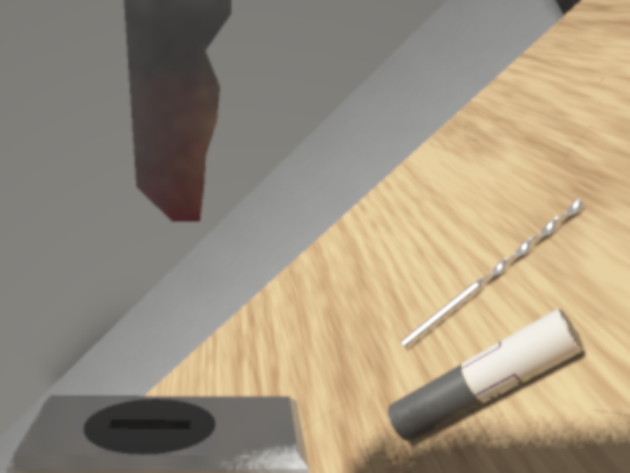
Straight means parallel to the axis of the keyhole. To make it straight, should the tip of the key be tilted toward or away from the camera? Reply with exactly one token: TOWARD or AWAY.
TOWARD
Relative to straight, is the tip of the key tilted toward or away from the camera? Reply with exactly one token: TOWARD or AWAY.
AWAY
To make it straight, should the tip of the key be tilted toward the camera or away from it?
The tip should be tilted 2.1° toward the camera.
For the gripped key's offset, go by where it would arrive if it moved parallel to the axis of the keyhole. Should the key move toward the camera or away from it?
away
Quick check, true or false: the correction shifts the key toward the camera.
False
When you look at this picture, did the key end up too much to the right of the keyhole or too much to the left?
right
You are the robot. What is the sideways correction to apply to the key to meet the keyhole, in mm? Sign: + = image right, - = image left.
-4.7 mm
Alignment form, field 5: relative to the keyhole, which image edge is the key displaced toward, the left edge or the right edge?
Right edge
